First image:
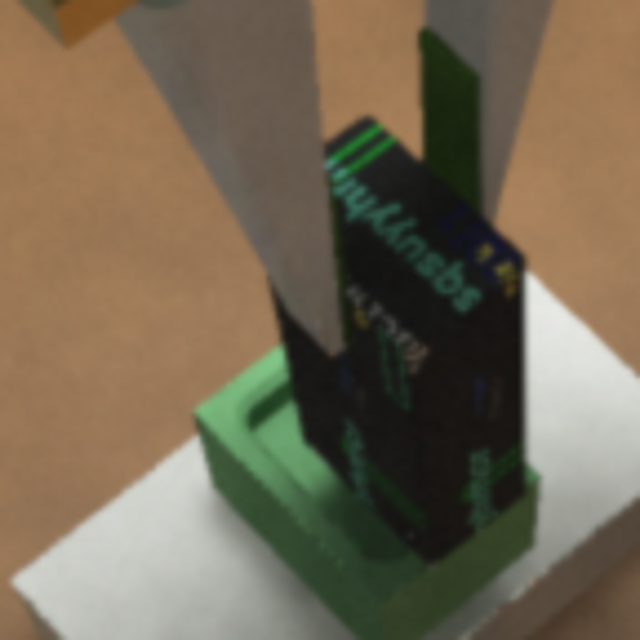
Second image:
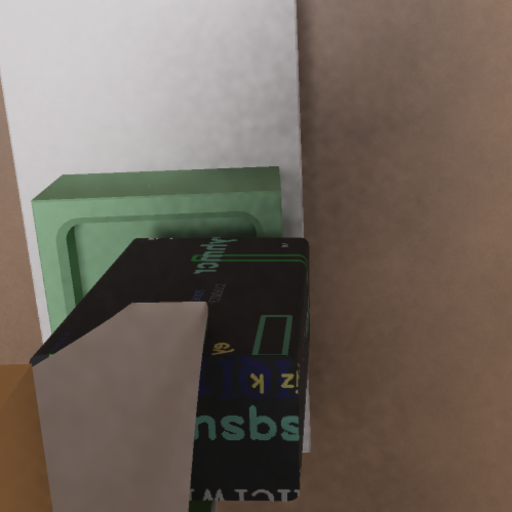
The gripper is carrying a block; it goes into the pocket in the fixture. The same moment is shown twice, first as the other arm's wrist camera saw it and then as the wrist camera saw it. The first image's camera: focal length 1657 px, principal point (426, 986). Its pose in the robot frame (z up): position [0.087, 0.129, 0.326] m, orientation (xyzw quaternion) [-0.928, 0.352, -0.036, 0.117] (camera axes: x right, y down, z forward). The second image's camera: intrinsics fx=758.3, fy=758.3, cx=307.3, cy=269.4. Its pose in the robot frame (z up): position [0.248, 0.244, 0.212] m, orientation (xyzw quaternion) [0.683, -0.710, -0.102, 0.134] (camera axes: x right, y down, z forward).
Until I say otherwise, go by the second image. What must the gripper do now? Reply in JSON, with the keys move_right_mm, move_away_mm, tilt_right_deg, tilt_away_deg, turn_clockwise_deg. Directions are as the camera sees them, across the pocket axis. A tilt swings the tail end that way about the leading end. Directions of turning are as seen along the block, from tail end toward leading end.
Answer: {"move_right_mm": -12.4, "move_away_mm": 4.6, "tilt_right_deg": 5, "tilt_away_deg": -1, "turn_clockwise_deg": -1}
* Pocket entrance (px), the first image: (365, 442)
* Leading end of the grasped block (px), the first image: (413, 463)
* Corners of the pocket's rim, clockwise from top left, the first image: (236, 412), (349, 325), (496, 471), (382, 563)
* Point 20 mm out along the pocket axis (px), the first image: (359, 377)
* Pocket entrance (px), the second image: (165, 282)
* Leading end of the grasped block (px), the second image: (222, 290)
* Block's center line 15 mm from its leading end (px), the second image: (211, 317)
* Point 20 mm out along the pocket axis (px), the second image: (152, 317)
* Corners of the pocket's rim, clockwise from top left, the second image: (62, 226), (255, 218), (261, 335), (78, 344)
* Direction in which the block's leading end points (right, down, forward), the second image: [0.03, -0.32, 0.95]
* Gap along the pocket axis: 8.2 mm
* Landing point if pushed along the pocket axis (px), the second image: (224, 277)
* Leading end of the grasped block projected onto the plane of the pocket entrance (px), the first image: (414, 487)

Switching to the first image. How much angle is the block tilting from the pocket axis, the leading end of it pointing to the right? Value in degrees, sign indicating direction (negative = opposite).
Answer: 2

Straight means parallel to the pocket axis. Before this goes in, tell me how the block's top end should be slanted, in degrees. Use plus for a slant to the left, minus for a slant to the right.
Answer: -2°
